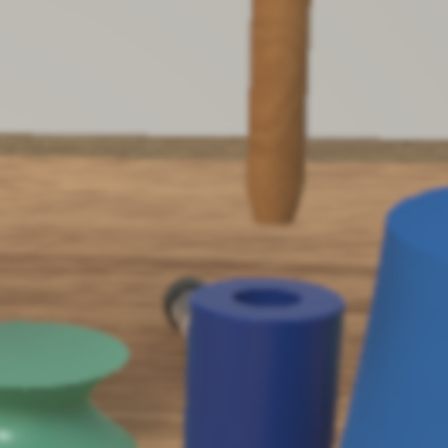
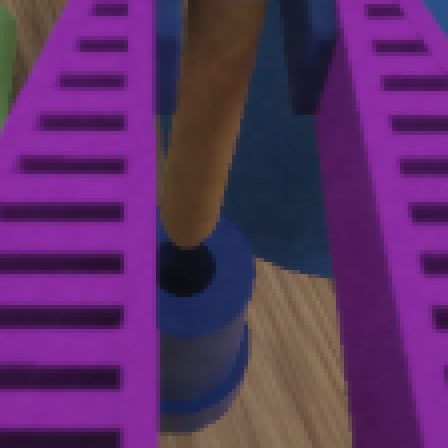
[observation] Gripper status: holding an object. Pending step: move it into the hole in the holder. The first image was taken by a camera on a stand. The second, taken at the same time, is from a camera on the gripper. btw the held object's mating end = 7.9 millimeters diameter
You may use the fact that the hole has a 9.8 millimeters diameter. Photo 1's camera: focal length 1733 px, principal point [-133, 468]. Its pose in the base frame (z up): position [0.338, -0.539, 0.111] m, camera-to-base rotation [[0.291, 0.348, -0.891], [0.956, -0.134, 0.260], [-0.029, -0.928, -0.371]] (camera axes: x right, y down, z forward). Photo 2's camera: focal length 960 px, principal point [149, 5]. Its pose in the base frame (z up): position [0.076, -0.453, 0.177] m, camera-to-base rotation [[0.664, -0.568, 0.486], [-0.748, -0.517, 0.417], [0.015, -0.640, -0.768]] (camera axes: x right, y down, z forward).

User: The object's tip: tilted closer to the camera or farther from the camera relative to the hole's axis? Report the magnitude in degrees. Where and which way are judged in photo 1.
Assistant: 1.6 deg farther
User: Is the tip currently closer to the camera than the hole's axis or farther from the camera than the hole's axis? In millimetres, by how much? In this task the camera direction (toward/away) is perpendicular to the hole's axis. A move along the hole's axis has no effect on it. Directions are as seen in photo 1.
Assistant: 0.1 mm closer
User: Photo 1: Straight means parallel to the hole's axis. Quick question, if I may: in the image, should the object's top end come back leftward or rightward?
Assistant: It should come back 1.5° rightward.
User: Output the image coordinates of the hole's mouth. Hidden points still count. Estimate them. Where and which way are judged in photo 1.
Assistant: [266, 297]
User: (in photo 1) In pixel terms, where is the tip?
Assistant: [274, 221]
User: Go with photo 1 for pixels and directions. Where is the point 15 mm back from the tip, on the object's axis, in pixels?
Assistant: [277, 113]
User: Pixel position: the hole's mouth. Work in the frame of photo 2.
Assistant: [183, 266]
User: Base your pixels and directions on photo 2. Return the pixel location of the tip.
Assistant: [186, 230]
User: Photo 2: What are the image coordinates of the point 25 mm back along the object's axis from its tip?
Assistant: [202, 139]
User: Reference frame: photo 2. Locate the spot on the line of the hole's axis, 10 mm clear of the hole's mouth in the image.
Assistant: [186, 236]
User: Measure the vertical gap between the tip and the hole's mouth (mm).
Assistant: 11.1
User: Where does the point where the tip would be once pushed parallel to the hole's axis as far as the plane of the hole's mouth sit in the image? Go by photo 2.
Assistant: [183, 263]
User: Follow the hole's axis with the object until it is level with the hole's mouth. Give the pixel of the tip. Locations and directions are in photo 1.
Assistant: [269, 298]
